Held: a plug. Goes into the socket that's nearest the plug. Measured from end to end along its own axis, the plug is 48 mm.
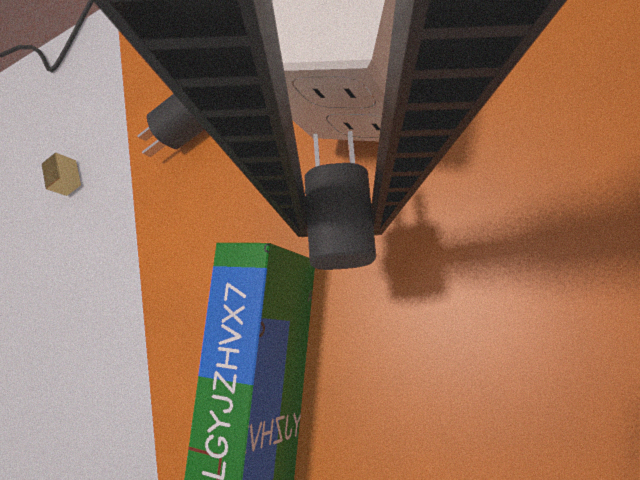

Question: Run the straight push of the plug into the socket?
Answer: Not yet. Swing the plug's tail end 16 deg left and 9 deg to the far side, pivoting on its tip. Twist it 23 deg counterclockwise, as seen from its tail end. Move the plug 3.0 mm left and 4.9 mm to the near side. Then slide it straight in.
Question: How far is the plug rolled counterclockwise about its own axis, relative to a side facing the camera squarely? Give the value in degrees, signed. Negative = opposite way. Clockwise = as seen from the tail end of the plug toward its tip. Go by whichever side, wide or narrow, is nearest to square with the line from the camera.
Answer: -1
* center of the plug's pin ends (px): x=332, y=135
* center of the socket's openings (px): x=334, y=93
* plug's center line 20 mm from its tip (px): x=336, y=186
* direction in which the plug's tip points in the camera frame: [-0.07, -0.97, 0.24]
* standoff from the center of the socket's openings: 13.9 mm
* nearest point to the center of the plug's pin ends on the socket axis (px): x=325, y=129
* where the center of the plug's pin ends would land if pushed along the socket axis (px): x=340, y=100
